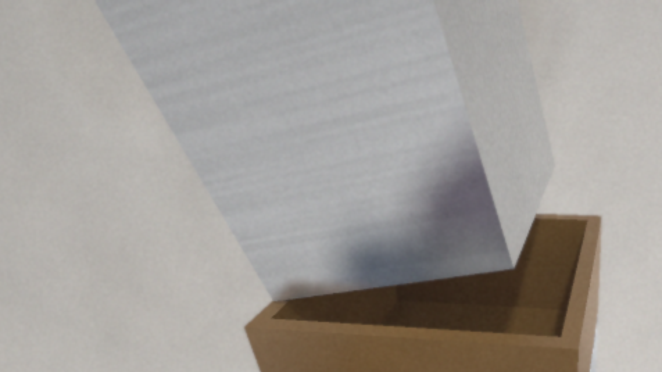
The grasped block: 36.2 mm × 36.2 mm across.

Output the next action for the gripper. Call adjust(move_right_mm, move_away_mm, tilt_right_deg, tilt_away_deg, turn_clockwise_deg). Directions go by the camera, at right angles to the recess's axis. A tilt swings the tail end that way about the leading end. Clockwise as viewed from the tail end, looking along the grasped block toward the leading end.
adjust(3.0, -2.2, 12, -1, -1)
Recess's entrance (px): (452, 262)
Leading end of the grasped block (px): (428, 227)
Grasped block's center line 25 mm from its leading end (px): (364, 57)
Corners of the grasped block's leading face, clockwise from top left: (373, 200), (555, 166), (514, 269), (273, 302)
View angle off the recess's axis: 65.2°
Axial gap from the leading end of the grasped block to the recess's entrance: 0.005 m
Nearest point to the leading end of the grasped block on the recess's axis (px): (448, 230)
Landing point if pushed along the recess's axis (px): (433, 258)
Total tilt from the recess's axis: 12.4°
